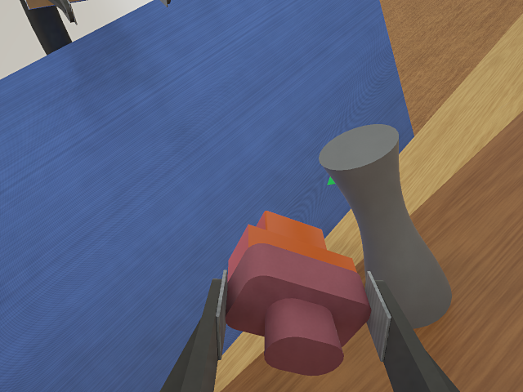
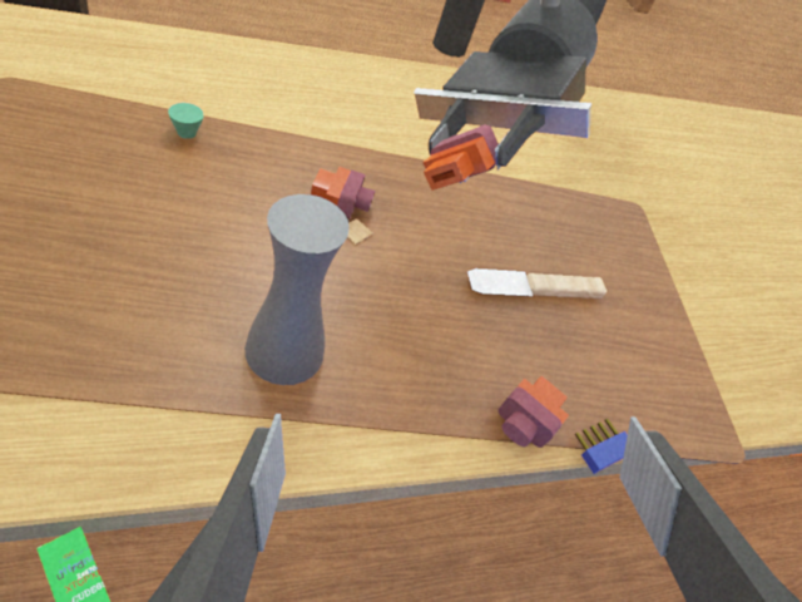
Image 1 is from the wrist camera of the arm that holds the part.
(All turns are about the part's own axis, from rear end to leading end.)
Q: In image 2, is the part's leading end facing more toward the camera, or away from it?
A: Toward
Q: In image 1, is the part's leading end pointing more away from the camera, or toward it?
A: Away
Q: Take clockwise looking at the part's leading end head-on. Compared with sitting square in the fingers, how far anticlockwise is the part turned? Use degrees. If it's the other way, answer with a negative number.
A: 24
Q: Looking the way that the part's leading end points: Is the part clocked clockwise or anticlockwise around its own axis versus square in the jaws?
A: Clockwise
